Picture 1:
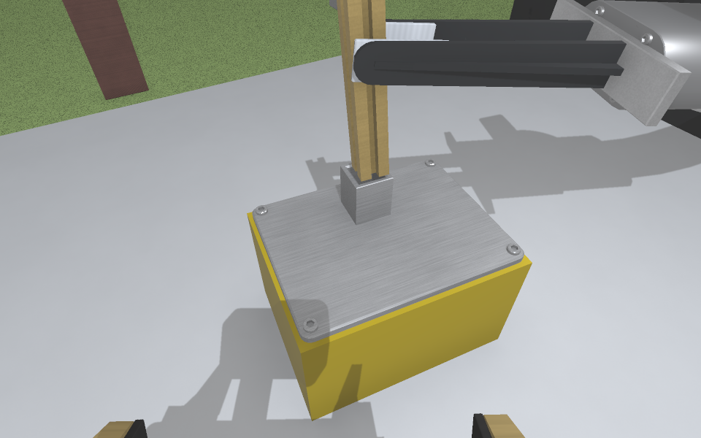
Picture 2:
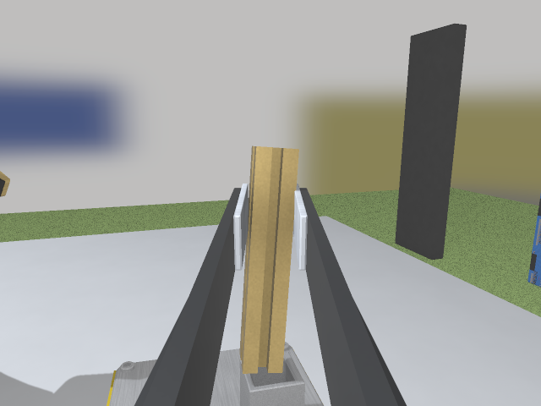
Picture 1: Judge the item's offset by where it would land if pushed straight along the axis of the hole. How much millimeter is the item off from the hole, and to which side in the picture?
1.9 mm to the right

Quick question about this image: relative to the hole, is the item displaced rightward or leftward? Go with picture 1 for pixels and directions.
It's displaced rightward.

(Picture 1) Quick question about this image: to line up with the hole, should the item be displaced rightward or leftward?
It should be displaced leftward.

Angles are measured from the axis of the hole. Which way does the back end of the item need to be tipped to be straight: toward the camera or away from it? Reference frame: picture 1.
The back end needs to be tipped toward the camera.

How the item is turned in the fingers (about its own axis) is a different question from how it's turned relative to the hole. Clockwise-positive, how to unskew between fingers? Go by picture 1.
+9°

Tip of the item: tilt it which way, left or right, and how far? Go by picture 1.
5° to the left

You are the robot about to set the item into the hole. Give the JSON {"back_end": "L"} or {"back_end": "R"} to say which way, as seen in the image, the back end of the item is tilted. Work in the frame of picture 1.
{"back_end": "L"}

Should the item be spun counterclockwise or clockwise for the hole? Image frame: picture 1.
Counterclockwise

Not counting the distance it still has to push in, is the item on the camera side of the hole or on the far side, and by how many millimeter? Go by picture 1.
On the camera side, 3.9 mm.

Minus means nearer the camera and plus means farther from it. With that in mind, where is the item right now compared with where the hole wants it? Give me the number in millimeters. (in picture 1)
-3.9 mm
